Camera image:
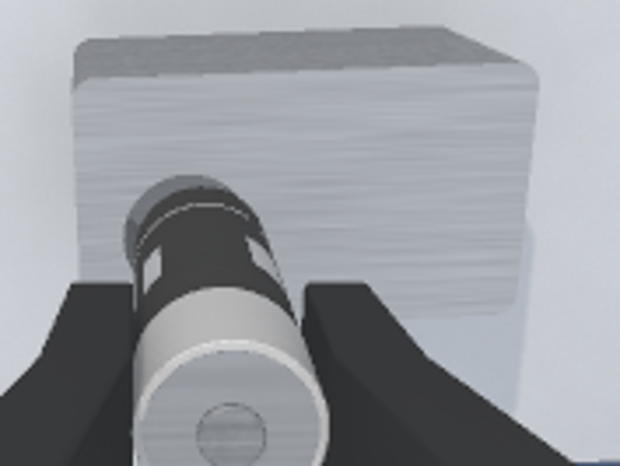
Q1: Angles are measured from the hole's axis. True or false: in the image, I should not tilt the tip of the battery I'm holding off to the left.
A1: False
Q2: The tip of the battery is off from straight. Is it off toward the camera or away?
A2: away
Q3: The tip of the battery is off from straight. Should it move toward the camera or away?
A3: toward
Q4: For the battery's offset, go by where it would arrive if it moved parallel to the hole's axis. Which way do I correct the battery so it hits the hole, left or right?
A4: left
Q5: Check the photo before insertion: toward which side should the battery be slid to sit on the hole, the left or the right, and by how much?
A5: The left, 1.4 mm
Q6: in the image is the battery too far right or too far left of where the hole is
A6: too far right
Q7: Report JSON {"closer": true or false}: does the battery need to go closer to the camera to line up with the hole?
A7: {"closer": false}
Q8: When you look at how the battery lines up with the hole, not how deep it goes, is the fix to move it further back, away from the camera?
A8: Yes
